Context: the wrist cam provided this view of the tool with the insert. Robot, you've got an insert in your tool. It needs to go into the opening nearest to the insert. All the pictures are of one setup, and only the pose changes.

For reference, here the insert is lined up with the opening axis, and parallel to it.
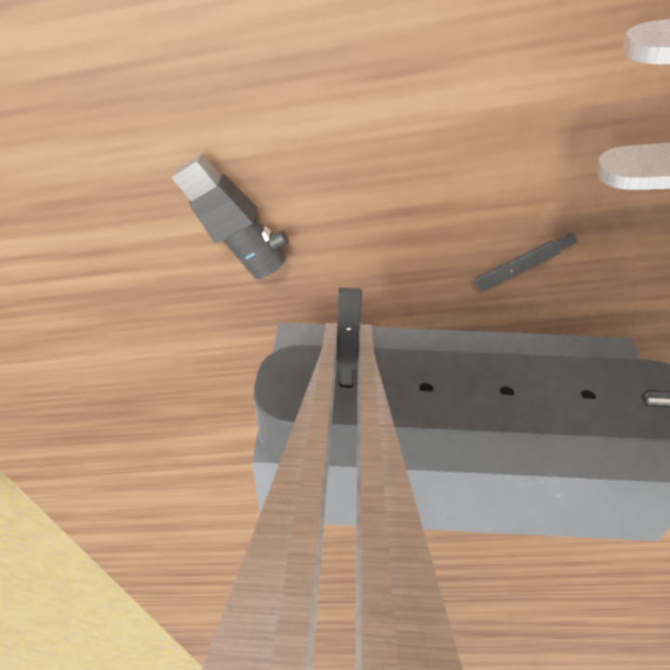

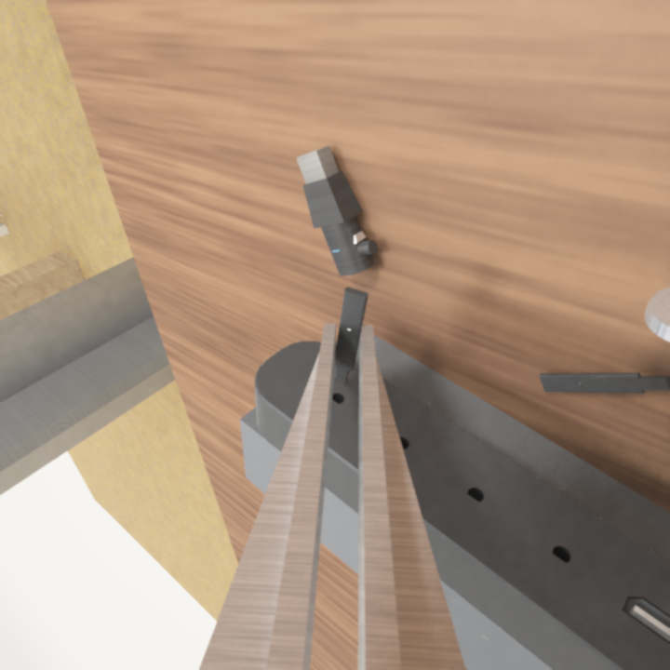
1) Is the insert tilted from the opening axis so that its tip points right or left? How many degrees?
Left, 3°

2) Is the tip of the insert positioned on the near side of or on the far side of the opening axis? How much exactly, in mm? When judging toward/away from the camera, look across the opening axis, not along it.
Far side, 2 mm

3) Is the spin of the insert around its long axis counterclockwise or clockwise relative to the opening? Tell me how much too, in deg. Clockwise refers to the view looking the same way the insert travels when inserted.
Counterclockwise, 22°

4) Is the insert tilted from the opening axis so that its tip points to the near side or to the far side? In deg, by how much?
Far side, 1°

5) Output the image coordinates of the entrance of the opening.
(337, 398)

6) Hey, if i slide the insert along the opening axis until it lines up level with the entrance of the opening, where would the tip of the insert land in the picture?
(339, 392)

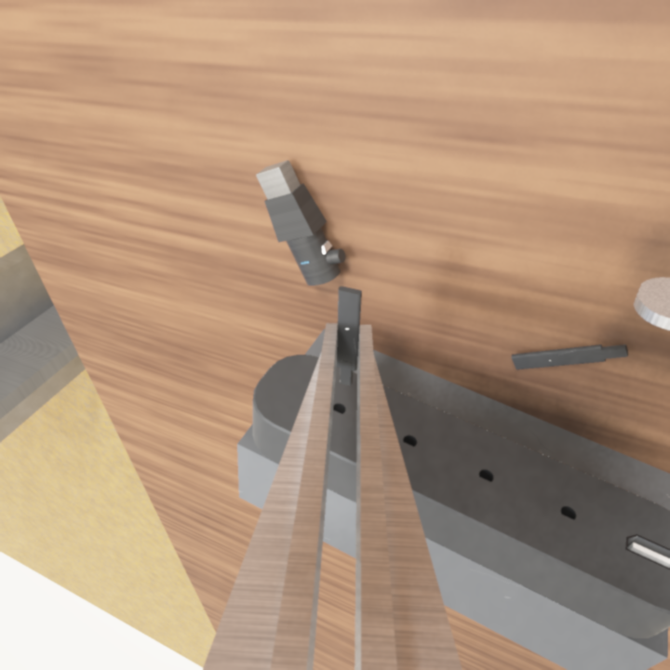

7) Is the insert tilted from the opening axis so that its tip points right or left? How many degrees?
Right, 6°

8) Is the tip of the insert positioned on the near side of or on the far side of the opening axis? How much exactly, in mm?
Far side, 1 mm

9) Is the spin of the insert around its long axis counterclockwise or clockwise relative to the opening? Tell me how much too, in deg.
Counterclockwise, 7°

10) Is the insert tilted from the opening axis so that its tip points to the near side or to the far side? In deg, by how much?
Near side, 1°

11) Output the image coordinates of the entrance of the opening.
(339, 408)

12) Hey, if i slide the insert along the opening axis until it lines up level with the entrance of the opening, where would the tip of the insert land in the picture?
(341, 407)

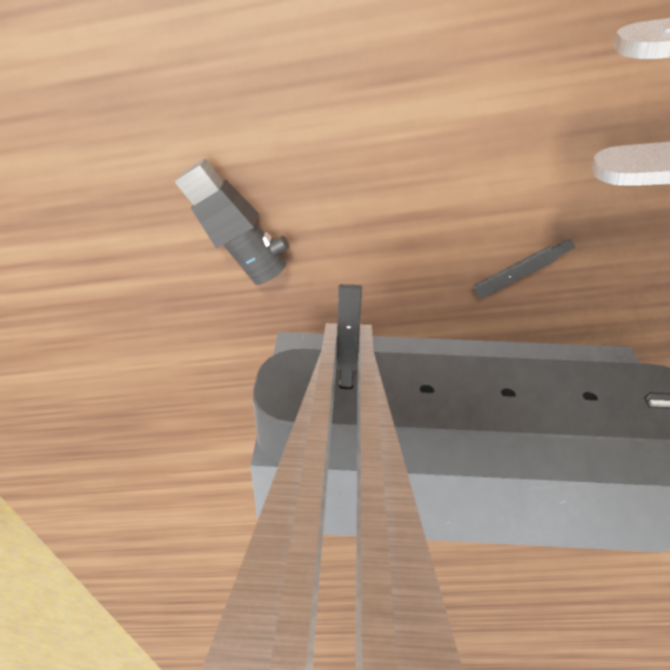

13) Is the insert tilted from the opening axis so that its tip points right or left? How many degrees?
0°

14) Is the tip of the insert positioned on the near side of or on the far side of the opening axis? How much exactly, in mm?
0 mm

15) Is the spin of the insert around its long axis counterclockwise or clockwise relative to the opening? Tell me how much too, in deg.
0°

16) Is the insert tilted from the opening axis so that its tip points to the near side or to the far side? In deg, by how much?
0°

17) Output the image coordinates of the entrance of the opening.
(346, 386)

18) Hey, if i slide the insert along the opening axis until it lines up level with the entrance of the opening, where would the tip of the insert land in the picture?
(346, 385)

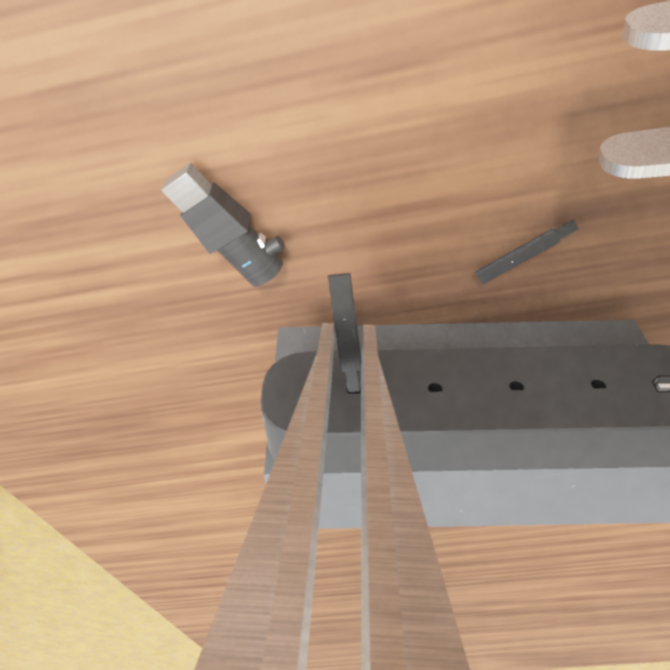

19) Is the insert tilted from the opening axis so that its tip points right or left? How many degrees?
Right, 7°

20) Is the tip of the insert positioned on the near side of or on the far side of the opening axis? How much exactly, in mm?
Near side, 2 mm

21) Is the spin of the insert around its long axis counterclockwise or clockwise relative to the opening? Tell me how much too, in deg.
Clockwise, 3°

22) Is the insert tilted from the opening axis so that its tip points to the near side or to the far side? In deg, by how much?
Near side, 22°

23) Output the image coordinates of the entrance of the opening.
(353, 390)

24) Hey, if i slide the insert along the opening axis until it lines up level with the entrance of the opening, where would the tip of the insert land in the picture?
(354, 395)

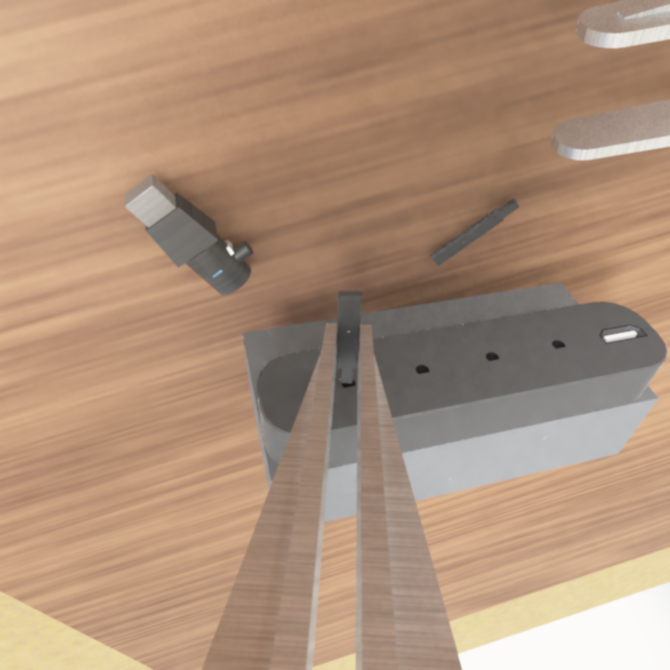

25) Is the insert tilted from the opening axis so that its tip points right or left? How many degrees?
Right, 1°

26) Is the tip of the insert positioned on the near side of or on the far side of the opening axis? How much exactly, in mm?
Near side, 1 mm

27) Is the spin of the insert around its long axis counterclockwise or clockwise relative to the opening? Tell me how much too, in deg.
Clockwise, 15°

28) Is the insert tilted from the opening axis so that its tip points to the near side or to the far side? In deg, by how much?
0°

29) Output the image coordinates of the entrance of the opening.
(348, 383)

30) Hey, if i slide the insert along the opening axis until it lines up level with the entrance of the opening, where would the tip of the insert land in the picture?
(345, 385)

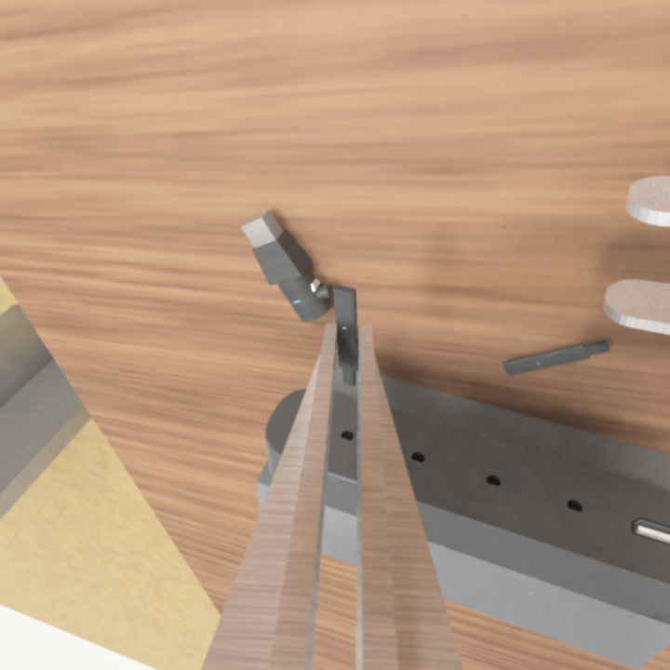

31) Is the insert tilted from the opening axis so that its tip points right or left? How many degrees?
Right, 4°

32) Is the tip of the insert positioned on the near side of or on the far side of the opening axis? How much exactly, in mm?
0 mm

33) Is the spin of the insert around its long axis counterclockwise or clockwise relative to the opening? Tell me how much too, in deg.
Clockwise, 4°

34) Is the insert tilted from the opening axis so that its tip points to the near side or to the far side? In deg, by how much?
Near side, 1°

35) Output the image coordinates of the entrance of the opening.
(347, 436)

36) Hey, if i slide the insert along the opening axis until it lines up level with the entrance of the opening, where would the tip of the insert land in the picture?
(347, 436)

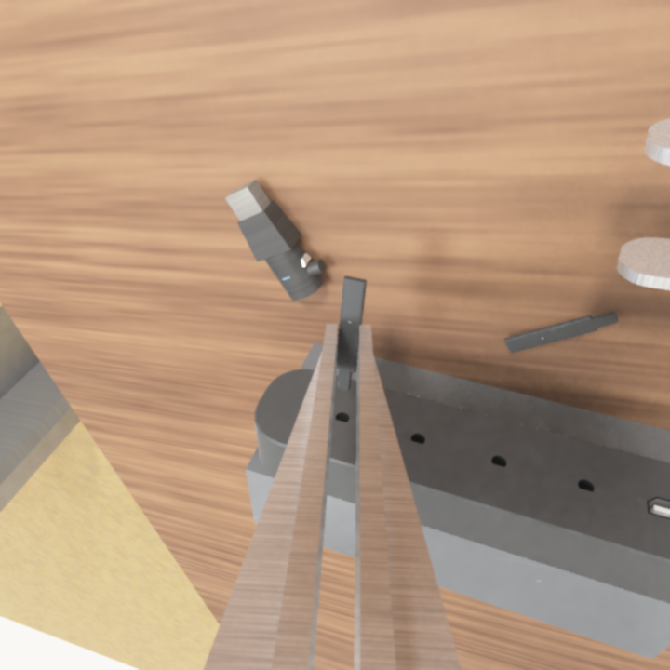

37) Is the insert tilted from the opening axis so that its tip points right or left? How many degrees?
Left, 3°

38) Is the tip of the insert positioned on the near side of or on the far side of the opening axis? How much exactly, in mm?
0 mm

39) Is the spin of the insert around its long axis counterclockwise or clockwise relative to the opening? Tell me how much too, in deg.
0°

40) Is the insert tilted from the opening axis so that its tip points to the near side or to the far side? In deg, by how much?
Near side, 13°

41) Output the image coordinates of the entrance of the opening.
(342, 417)

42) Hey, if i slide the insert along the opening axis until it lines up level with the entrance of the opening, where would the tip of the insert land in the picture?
(342, 418)
